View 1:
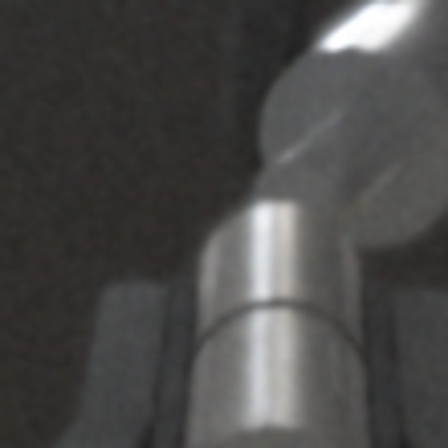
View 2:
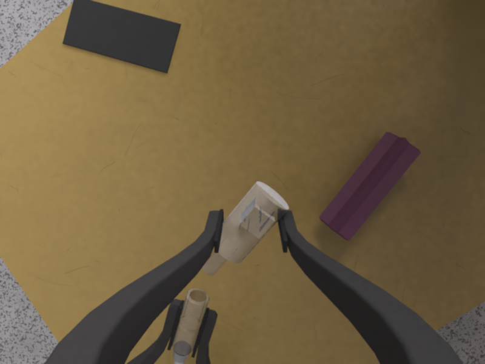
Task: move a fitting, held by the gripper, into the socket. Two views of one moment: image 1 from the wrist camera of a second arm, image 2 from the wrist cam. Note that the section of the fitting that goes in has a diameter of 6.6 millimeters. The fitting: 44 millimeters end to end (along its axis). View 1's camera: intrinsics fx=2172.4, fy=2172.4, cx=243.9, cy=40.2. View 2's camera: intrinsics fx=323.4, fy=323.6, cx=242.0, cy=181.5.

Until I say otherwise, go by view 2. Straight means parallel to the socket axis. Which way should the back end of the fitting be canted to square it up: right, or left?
It should be canted left.

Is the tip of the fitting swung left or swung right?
It's swung left.

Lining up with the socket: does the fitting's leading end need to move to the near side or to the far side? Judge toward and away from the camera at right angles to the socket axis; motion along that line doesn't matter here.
near side

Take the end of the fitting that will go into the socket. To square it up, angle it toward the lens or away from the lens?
Away from the lens
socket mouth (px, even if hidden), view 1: [280, 273]
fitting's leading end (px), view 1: [296, 204]
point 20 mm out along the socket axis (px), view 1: [282, 159]
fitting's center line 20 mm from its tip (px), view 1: [385, 122]
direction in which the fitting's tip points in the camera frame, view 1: [-0.38, 0.26, -0.89]
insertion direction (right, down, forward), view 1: [-0.02, 0.32, -0.95]
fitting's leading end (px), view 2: [208, 270]
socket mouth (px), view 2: [198, 295]
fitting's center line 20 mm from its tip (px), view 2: [236, 237]
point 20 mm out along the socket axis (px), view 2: [209, 258]
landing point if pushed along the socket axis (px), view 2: [200, 295]
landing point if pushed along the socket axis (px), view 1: [295, 286]
